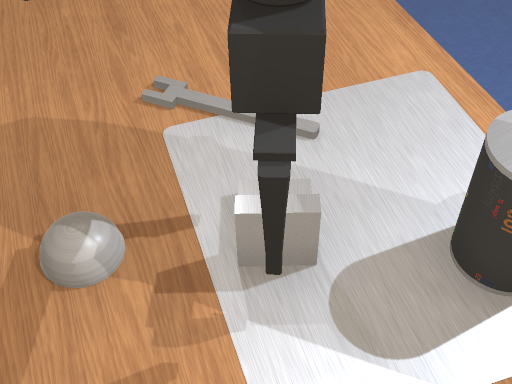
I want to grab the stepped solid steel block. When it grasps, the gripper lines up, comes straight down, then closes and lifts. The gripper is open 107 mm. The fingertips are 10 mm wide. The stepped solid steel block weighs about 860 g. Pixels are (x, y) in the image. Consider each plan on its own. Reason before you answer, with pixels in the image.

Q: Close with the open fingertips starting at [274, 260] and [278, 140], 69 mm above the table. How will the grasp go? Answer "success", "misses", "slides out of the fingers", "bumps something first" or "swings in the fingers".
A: Way in: clear.
Between the pads: nothing. They close 10 mm short of it.
Answer: misses

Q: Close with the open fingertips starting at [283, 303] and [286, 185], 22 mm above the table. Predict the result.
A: Way in: clear.
The fingers overlap it by 38 mm from their tips.
Width at the pads: 17 mm
Once gripped, the pads press on it head-on.
Weight: about 860 g
Center of mass: [276, 222], 18 mm horizontally from the middle of where it's gripped
The pads can hold that.
Answer: It's held firmly, and lifts cleanly.
